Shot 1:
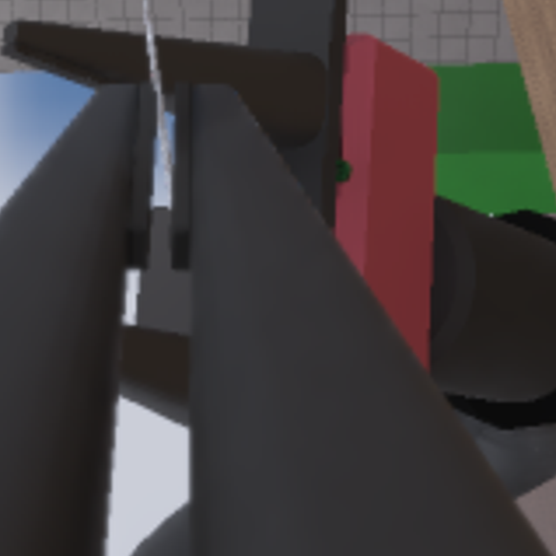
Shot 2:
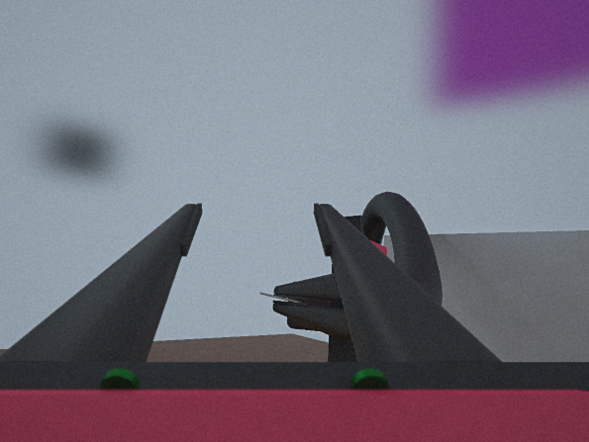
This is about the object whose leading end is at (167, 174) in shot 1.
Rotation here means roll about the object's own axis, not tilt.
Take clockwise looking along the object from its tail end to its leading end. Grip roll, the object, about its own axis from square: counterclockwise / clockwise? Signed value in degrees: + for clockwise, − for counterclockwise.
-9
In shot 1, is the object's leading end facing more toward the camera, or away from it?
Away
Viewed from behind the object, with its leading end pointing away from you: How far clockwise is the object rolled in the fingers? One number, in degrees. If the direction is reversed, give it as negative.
-9
